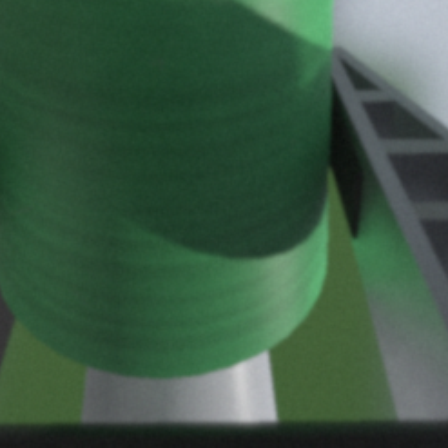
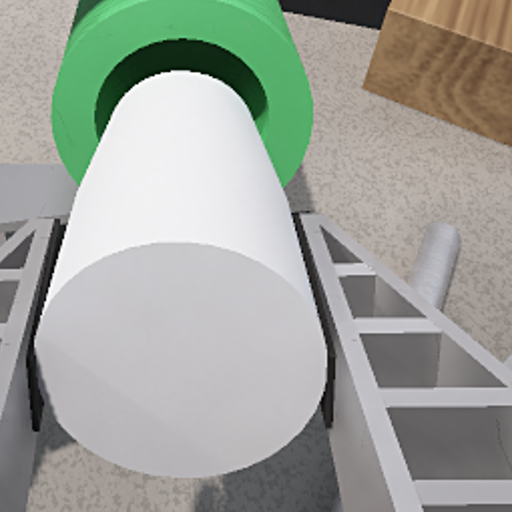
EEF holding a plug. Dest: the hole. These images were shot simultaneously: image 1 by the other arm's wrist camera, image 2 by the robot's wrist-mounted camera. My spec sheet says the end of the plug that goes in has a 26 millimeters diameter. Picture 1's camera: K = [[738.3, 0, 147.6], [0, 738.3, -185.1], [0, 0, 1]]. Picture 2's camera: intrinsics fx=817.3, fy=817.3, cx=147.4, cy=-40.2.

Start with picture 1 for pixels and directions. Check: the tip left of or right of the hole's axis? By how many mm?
2.1 mm right

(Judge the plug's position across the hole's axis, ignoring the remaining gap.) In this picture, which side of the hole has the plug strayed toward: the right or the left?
It has strayed toward the right.

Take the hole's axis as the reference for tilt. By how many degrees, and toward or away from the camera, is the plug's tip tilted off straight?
2 degrees, away from the camera.

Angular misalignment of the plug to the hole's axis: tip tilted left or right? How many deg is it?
0°

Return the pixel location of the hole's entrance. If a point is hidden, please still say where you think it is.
[159, 230]

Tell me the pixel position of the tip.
[177, 297]

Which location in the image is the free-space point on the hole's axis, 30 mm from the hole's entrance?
[162, 435]

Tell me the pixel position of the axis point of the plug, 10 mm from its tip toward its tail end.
[178, 367]

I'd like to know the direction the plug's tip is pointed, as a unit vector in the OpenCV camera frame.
[-0.01, -0.99, -0.14]

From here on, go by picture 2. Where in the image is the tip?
[181, 137]

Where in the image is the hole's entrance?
[181, 119]

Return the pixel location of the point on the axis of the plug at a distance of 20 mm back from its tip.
[180, 223]

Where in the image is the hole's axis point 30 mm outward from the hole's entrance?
[187, 242]

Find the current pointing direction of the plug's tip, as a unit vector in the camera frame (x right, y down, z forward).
[0.05, -0.30, 0.95]

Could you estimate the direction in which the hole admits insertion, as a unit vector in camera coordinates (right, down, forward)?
[0.02, -0.30, 0.95]

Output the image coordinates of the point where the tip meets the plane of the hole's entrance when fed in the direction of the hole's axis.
[180, 106]

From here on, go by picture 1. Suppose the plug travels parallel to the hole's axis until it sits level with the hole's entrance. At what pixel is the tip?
[176, 231]
